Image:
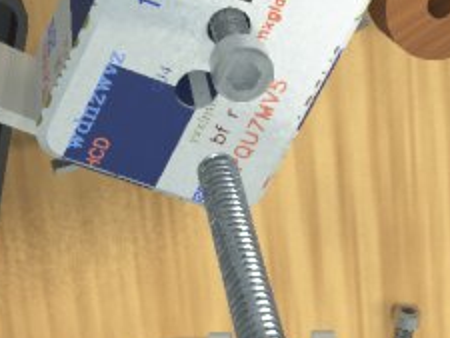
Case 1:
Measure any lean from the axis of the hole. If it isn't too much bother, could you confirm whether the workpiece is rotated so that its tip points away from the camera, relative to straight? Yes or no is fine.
No

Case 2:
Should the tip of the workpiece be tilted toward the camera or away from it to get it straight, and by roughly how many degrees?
Away from the camera, 6.4°

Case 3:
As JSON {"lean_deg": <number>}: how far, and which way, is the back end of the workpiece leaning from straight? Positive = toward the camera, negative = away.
{"lean_deg": -6.4}

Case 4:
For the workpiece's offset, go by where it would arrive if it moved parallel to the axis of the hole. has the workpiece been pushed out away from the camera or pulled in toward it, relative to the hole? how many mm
pulled in toward the camera, 1.3 mm

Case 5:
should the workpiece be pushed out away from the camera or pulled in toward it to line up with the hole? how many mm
pushed out away from the camera, 1.3 mm
